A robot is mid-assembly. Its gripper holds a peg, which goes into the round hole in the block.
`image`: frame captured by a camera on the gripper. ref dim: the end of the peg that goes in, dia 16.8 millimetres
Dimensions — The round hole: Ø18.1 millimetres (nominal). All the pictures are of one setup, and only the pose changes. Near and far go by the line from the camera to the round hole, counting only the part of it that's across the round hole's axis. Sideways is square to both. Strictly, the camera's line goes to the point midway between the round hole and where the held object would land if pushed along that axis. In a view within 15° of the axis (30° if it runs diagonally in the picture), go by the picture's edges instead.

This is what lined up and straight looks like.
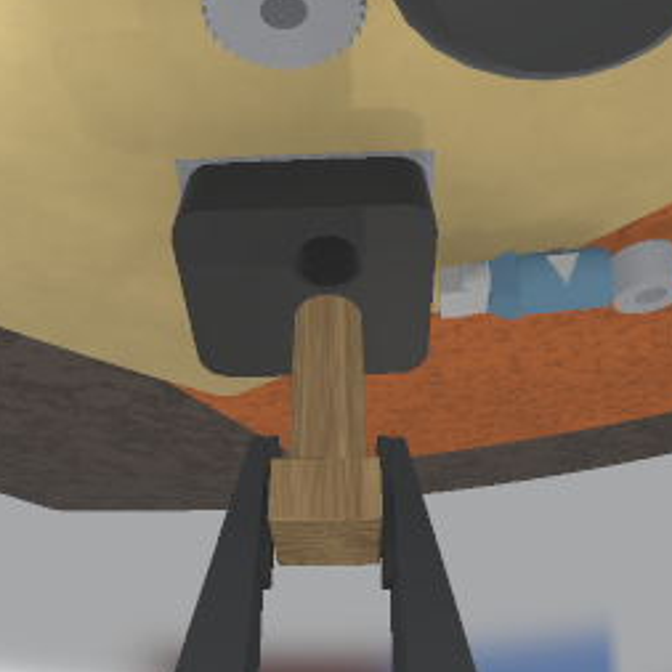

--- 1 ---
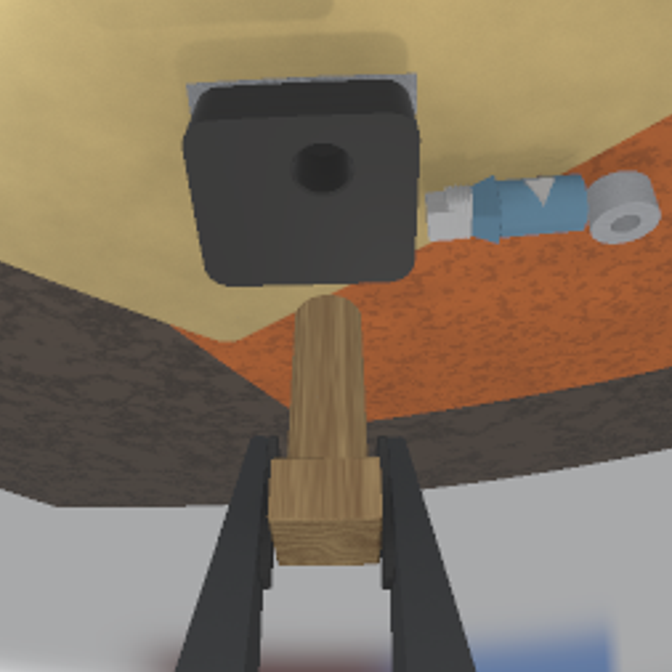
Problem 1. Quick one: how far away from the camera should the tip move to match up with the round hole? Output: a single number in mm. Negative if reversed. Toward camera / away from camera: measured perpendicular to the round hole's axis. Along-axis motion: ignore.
-9.9
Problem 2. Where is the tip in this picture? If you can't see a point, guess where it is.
x=328, y=319

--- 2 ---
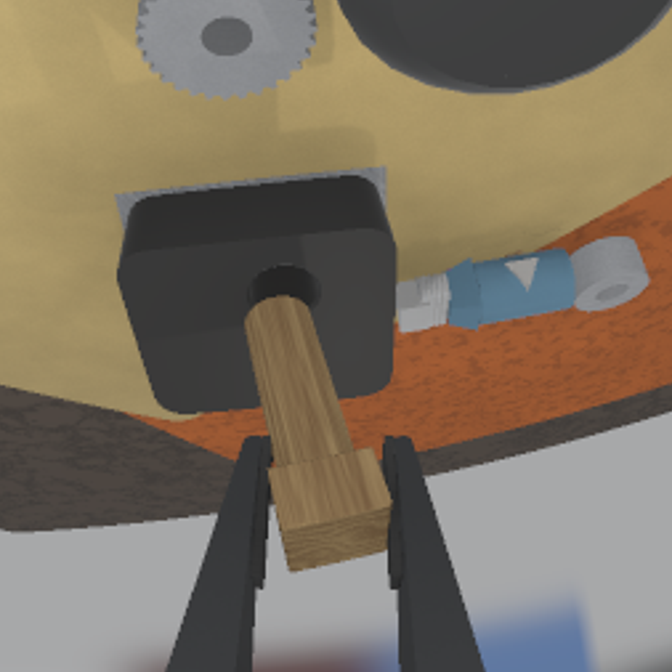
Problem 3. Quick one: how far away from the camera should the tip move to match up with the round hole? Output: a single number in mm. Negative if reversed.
0.7
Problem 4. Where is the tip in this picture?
x=277, y=321

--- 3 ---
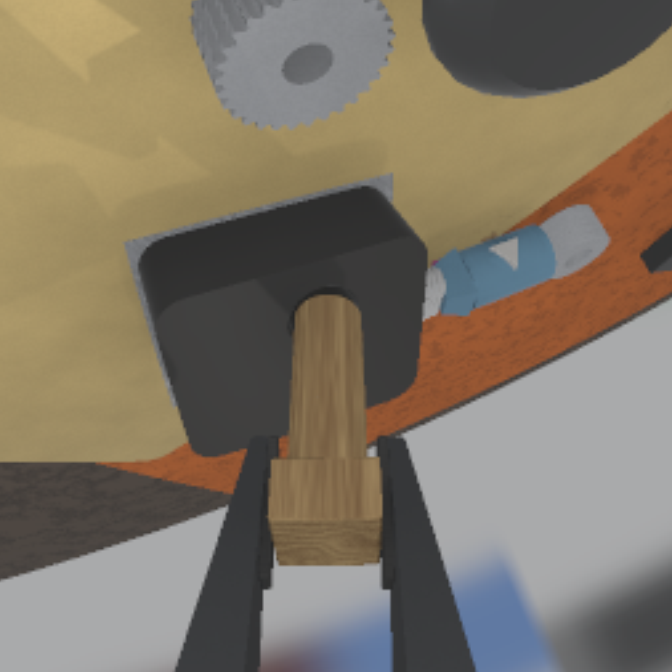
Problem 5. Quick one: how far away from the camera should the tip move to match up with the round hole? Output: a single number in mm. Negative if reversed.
3.0
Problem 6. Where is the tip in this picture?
x=328, y=319

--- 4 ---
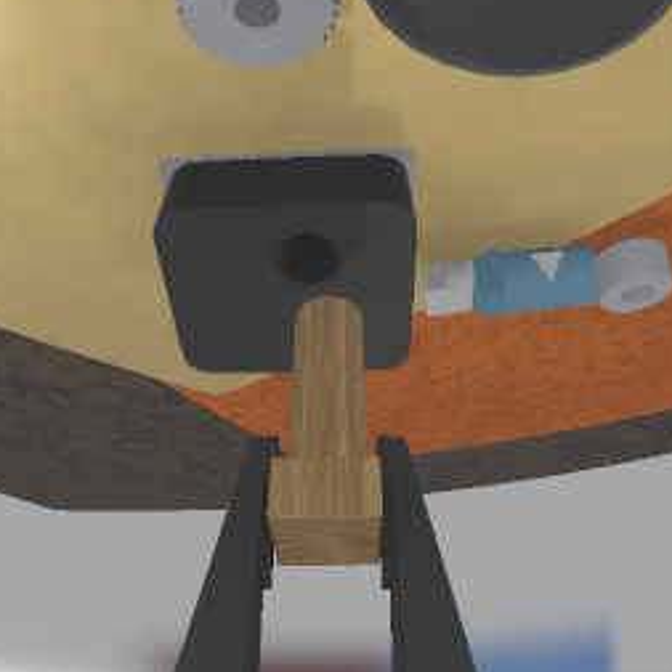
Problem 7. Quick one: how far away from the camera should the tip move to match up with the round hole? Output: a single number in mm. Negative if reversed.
-0.4
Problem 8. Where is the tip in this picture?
x=328, y=321

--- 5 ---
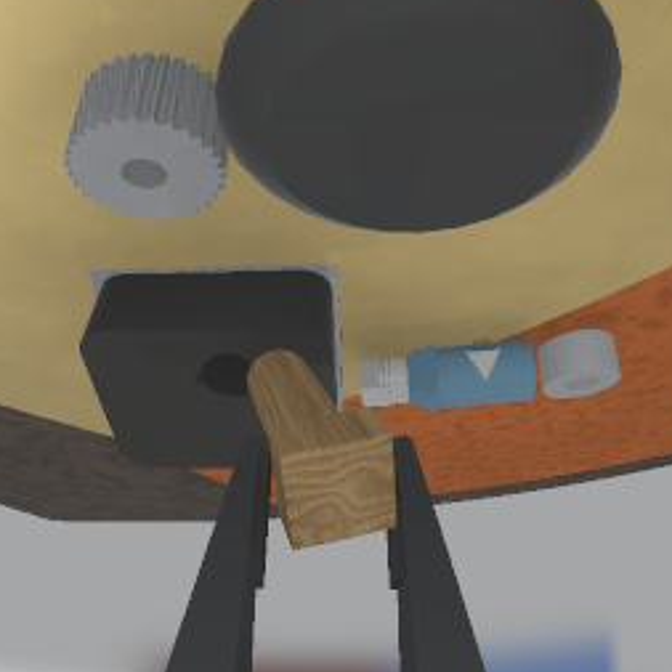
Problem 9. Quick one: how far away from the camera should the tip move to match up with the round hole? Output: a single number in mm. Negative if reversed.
11.7
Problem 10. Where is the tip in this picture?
x=278, y=379

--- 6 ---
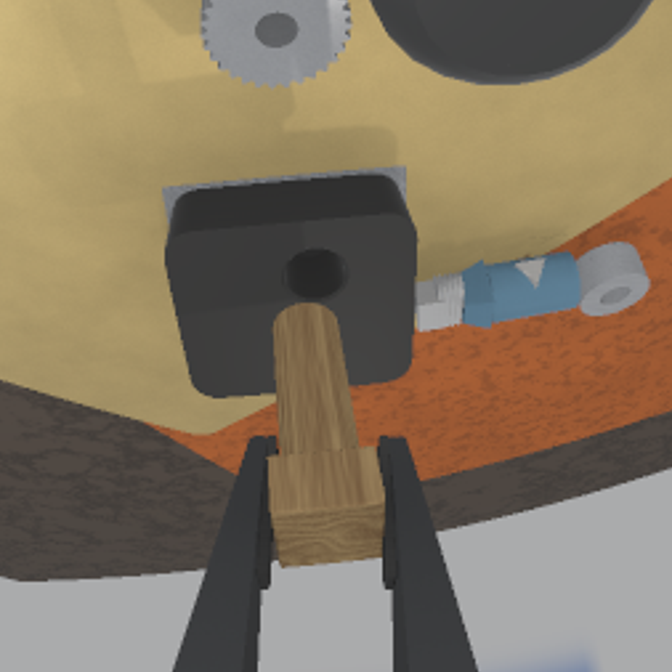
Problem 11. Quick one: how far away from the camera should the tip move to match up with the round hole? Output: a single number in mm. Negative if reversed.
3.8
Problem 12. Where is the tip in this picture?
x=305, y=328

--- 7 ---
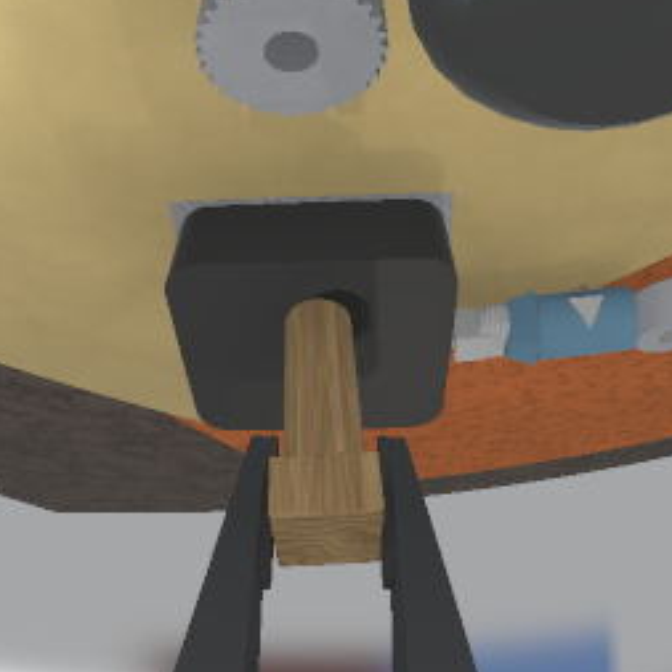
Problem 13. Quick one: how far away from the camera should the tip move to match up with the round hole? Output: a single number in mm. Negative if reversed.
-1.3
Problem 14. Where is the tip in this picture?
x=318, y=324
